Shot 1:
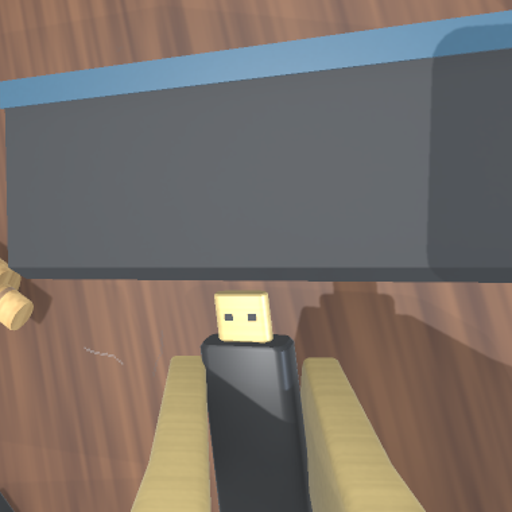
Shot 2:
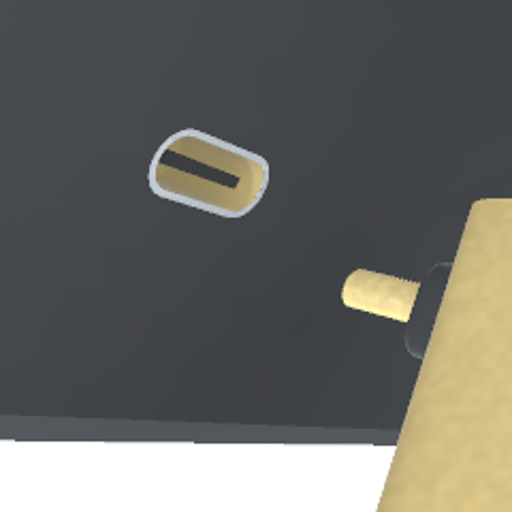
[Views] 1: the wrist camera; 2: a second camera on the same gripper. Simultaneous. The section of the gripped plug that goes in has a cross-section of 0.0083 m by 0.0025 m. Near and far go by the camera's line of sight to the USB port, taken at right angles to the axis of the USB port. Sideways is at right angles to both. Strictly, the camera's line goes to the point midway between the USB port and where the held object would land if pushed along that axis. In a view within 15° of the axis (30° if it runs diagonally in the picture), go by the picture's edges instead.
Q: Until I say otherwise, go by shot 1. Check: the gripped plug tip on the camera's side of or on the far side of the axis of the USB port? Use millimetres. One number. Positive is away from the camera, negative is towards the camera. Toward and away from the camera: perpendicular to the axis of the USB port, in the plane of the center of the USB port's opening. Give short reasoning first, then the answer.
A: Shot 1: tip at (240, 292), USB port at (359, 267)
Shot 2: tip at (374, 291), USB port at (212, 175)
Let g be the gap along the axis, d the offset away from shot 1's camera, and s the offset to the right in shot 1
s ≈ -17.3 mm
In shot 1 it looks 3.2 mm out along the axis: 0.99 g - 0.12 d - 0.01 s = 3.2
In shot 2 it looks 3.2 mm across the axis (down is positive): -0.98 d - 0.21 s = 3.2
Solving: g = 3.1 mm, d = 0.4 mm
So: 0.4
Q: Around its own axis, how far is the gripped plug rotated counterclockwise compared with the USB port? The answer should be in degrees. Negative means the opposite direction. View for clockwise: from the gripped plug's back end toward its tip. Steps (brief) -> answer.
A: Across its tip, its midline runs from (214, 292) to (266, 292)
Matched to the USB port, that would run from (214, 292) to (267, 292)
So it's rolled about 2° counterclockwise
So: 2
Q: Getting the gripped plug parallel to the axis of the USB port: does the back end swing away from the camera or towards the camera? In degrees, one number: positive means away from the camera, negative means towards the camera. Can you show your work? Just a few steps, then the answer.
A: Tip at (240, 292)
30 mm back along its center line: (264, 496)
If it were straight, that would be at (253, 507)
The difference has a component of 9.8 px away from the camera
At about 3.2 px/mm, that's 9.8 / 3.2 = 3.1 mm
Its back end leans asin(3.1 / 30) = 6° that way, so its tip points towards the camera
So: -6
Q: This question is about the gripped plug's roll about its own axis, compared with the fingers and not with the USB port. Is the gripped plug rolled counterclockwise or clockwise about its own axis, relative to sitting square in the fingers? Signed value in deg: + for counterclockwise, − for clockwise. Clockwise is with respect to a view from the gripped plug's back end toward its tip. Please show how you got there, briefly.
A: Across its tip, its midline runs from (214, 292) to (266, 292)
Square in the fingers, that would run from (212, 295) to (267, 289)
So it's rolled about 23° counterclockwise
So: 23
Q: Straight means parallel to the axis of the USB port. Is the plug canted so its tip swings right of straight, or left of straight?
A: Left
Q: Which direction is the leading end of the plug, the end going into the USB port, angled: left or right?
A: left
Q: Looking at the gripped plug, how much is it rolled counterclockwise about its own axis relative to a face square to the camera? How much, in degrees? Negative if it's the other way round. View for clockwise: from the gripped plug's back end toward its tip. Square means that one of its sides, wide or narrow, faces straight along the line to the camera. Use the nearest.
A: 21
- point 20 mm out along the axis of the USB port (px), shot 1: (371, 413)
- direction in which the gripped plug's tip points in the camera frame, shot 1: [-0.11, -0.99, 0.04]
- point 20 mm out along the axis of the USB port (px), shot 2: (499, 288)
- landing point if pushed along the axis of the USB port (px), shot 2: (339, 276)
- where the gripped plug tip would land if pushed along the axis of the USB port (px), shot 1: (239, 270)
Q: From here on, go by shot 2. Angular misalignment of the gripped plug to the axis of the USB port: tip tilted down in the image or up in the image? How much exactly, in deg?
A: 6 deg down
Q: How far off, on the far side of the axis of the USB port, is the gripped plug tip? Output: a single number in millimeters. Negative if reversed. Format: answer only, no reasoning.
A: 17.1
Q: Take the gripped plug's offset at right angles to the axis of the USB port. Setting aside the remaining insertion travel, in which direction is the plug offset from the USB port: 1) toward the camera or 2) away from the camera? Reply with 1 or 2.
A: 2
